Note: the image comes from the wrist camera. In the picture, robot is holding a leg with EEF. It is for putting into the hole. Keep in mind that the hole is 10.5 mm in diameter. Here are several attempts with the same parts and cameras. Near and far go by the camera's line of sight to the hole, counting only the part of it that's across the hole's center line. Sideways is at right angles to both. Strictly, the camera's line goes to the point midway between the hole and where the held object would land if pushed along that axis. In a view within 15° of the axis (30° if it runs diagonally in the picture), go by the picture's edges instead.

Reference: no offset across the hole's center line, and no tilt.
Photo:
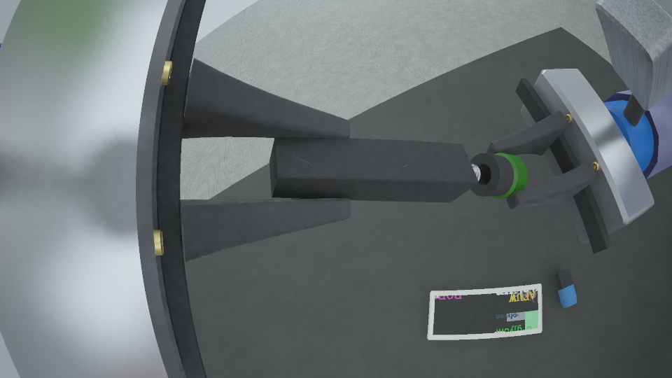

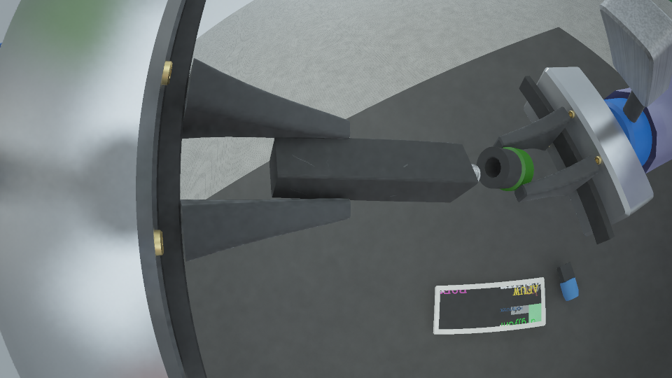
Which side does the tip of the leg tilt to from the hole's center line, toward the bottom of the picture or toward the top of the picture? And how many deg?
0.1 degrees down
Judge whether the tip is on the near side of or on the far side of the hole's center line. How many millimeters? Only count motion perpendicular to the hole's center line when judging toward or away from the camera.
1.2 mm to the far side
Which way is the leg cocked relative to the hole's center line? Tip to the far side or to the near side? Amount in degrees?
1.1 degrees to the near side
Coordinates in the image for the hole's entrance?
(492, 167)
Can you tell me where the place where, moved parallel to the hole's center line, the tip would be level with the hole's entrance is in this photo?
(489, 175)

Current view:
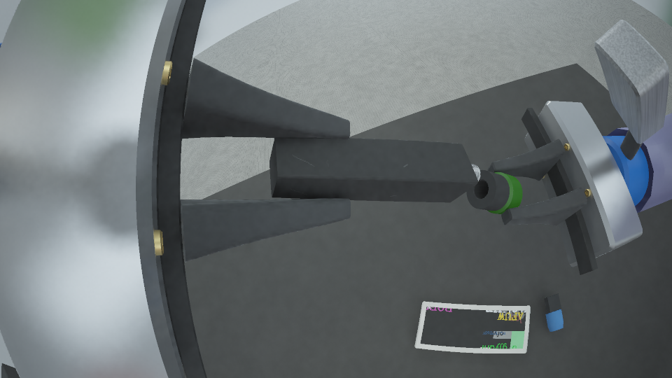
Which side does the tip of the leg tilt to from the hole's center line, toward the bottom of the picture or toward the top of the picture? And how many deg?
7.2 degrees up
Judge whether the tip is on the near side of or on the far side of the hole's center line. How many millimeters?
8.8 mm to the near side
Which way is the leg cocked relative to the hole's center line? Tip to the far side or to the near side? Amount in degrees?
2.6 degrees to the far side
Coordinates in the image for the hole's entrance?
(480, 189)
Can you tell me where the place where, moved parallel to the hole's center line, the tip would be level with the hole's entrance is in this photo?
(495, 180)

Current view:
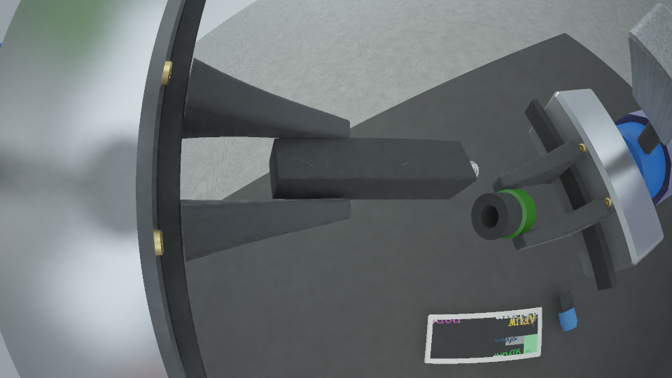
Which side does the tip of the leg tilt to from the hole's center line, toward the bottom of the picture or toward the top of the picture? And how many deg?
1.3 degrees up
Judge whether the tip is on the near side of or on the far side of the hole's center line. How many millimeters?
9.8 mm to the far side
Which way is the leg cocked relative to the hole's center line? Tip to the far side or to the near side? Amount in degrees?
0.5 degrees to the far side
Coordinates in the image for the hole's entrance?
(488, 216)
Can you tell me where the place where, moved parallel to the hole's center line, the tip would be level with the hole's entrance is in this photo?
(471, 170)

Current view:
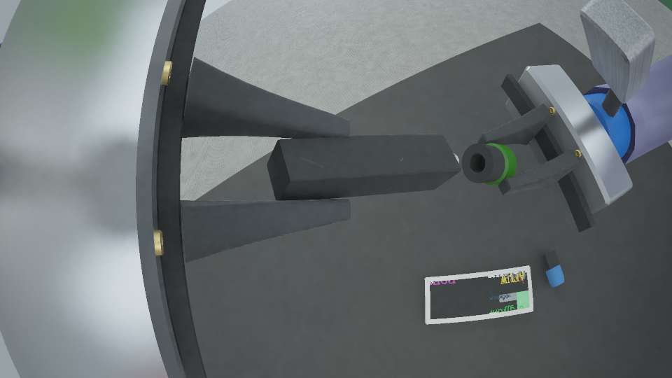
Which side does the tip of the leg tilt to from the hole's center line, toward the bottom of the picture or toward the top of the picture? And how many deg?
2.3 degrees up
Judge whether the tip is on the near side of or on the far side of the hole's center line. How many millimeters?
4.8 mm to the far side
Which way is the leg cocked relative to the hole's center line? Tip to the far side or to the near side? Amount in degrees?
6.7 degrees to the far side
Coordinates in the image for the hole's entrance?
(476, 163)
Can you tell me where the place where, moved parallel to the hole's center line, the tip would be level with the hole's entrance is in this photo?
(470, 162)

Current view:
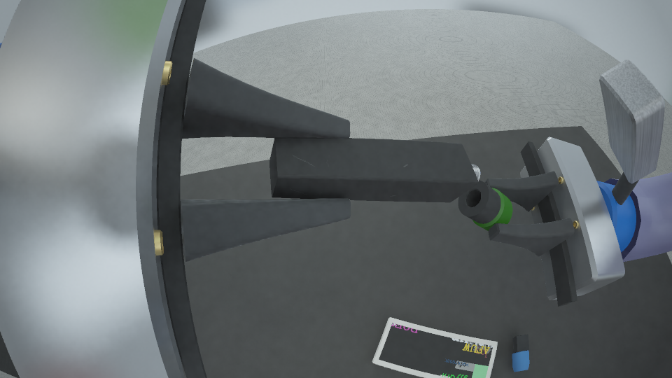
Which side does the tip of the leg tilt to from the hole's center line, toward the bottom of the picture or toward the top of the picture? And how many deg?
20.2 degrees up
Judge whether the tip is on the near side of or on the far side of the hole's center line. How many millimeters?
9.7 mm to the near side
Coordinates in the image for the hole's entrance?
(473, 198)
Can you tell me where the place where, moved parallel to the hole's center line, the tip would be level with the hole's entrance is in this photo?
(493, 189)

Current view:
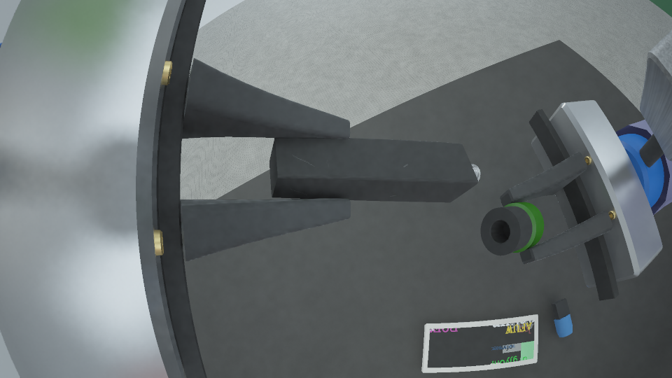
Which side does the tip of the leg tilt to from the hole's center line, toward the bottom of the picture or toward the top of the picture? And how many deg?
0.2 degrees up
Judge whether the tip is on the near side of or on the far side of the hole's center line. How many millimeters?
13.4 mm to the far side
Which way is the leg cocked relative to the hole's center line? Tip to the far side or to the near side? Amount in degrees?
3.7 degrees to the near side
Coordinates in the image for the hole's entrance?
(499, 231)
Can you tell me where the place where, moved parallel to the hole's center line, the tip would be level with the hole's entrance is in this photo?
(473, 174)

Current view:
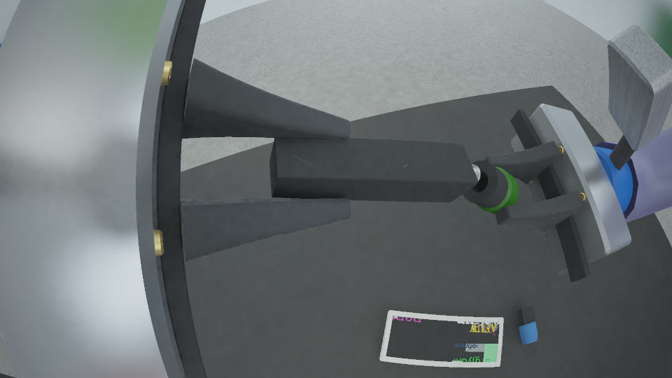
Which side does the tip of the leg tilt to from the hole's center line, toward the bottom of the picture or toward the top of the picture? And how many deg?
15.4 degrees up
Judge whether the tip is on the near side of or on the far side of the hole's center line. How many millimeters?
1.4 mm to the far side
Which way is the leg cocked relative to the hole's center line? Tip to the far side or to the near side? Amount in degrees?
3.2 degrees to the near side
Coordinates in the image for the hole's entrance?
(478, 181)
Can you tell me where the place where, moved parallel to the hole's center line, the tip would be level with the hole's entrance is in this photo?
(478, 176)
